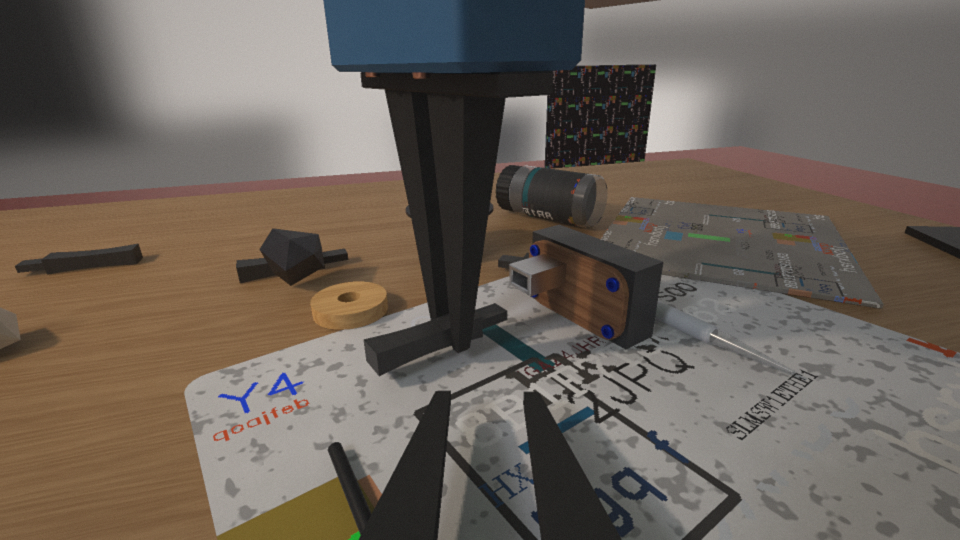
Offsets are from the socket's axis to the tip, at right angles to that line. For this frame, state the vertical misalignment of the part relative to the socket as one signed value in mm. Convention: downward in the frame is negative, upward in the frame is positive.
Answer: -10.3 mm

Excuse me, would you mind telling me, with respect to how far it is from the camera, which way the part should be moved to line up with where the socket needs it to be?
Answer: Nearer the camera
